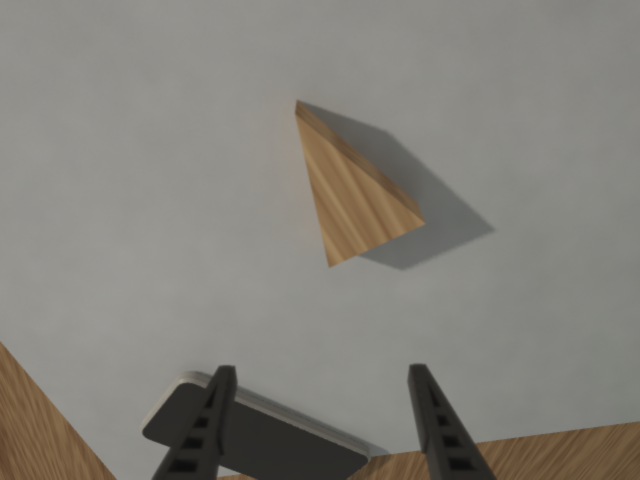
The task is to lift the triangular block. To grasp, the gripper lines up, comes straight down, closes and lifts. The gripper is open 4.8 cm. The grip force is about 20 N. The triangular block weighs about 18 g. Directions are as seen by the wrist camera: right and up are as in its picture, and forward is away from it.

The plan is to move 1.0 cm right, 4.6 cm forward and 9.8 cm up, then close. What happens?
The fingers miss it, and close on air.

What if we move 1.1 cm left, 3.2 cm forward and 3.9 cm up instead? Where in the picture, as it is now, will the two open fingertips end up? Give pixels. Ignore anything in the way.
(221, 234) and (358, 233)

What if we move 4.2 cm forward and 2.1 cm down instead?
(257, 397) and (386, 396)
